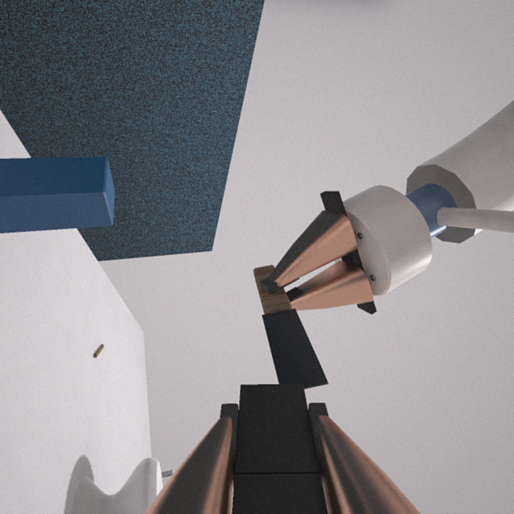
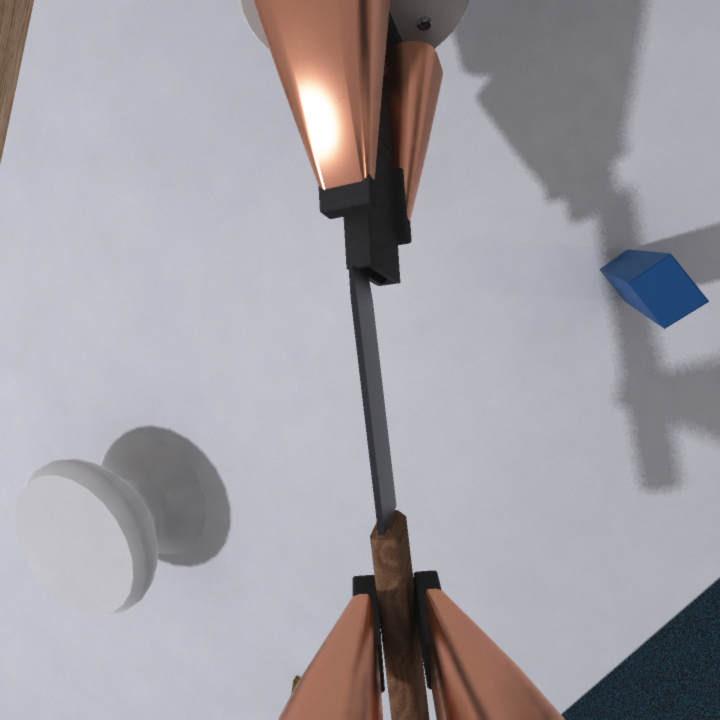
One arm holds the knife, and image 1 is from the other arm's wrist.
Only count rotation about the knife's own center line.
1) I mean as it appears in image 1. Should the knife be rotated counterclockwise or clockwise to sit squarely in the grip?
Counterclockwise
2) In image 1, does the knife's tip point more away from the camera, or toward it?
Toward
